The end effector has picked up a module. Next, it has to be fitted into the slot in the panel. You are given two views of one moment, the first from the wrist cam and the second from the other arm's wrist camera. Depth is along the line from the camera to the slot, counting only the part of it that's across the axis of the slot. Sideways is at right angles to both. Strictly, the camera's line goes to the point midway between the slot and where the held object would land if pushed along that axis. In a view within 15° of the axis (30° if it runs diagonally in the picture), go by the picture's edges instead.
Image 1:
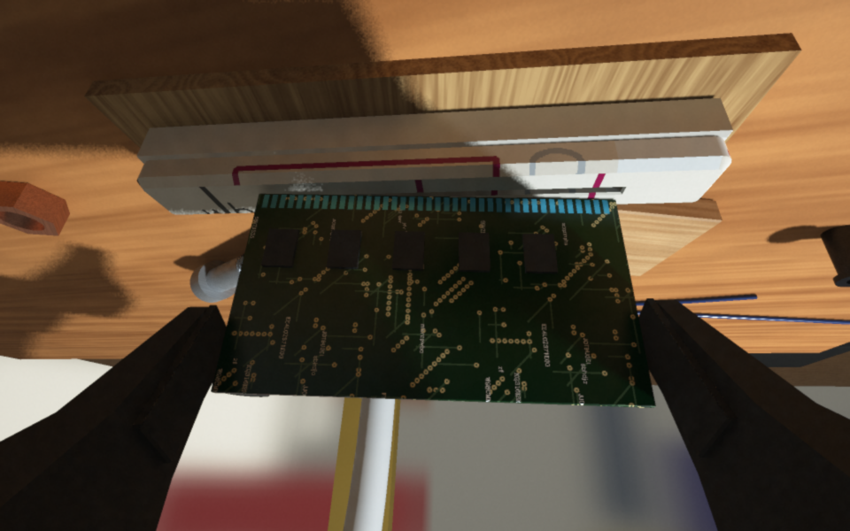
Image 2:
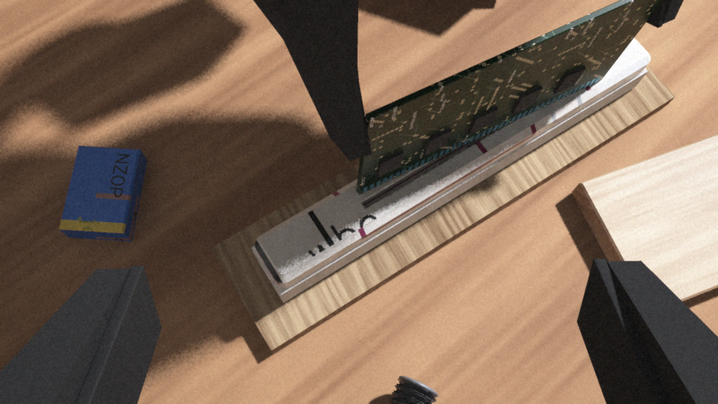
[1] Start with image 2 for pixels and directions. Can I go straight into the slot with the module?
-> Not yet. Turn the module 5 degrees anticlockwise, as seen from its rear end. Then push it straight in.
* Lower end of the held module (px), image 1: (434, 197)
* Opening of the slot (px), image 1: (435, 196)
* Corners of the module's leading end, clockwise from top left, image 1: (267, 193), (607, 198), (604, 202), (269, 196)
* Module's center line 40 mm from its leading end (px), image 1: (430, 373)
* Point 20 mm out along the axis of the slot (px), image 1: (432, 273)
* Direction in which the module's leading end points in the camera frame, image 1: [0.03, -0.91, 0.41]
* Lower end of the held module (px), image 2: (484, 132)
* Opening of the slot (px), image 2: (484, 133)
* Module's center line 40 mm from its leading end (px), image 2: (524, 55)
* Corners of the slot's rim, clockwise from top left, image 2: (366, 199), (587, 68), (592, 73), (370, 205)
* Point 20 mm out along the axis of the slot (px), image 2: (500, 97)
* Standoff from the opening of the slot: 0.5 mm
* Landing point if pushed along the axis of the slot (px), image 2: (483, 133)
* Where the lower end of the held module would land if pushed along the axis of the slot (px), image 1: (434, 195)
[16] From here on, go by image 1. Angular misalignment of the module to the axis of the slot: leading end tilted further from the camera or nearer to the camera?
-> Nearer
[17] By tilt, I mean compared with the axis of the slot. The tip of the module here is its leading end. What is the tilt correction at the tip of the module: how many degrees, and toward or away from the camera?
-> 2° away from the camera
